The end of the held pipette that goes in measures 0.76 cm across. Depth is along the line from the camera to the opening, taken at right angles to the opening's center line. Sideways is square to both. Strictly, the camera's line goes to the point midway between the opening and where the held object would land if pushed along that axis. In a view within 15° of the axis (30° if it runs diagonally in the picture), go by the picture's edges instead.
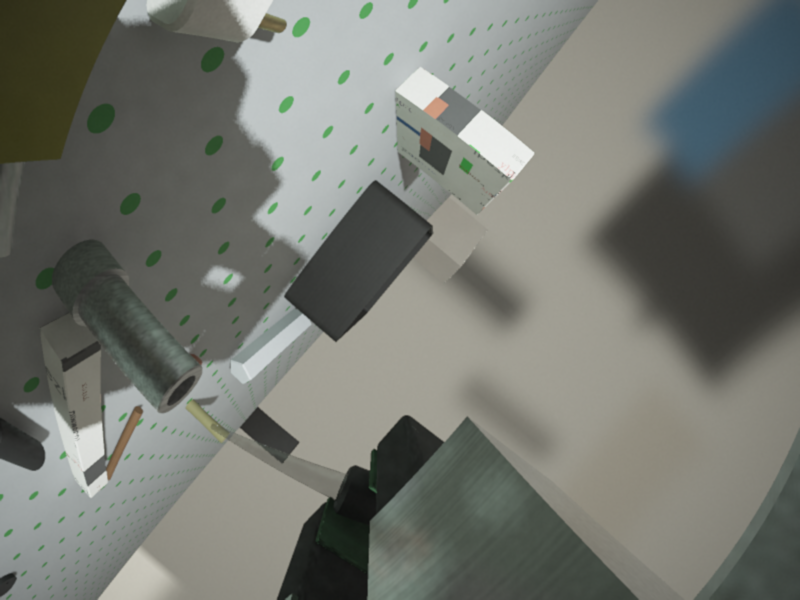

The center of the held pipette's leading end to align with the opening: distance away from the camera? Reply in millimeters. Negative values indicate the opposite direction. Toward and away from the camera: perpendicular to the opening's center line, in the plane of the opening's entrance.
0
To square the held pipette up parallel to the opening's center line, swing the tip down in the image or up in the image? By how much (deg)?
up, 14 degrees
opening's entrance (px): [181, 390]
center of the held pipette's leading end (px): [211, 425]
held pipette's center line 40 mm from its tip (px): [354, 492]
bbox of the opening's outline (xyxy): [167, 375, 195, 405]
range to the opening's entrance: 10.4 cm
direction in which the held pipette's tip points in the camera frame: [-0.91, -0.40, -0.03]
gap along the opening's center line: 12 mm
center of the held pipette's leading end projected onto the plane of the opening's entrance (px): [178, 393]
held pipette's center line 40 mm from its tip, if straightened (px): [333, 523]
